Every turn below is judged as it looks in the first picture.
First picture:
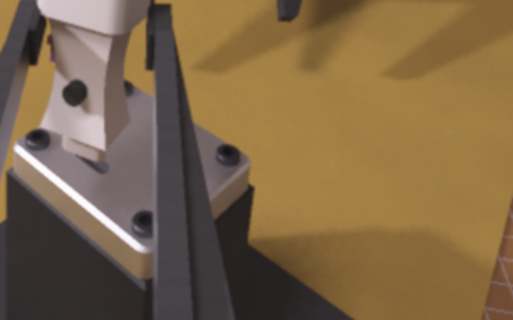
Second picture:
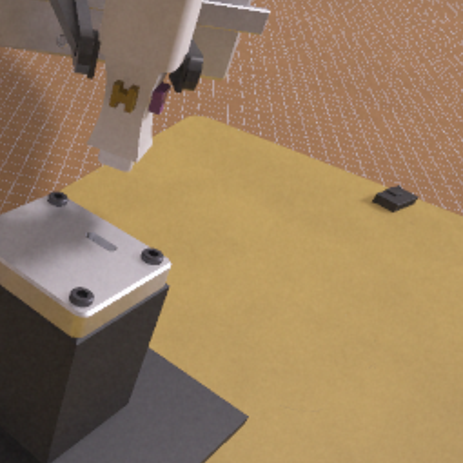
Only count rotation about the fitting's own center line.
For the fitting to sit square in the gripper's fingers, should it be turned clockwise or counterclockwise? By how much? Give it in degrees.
Counterclockwise, 25°
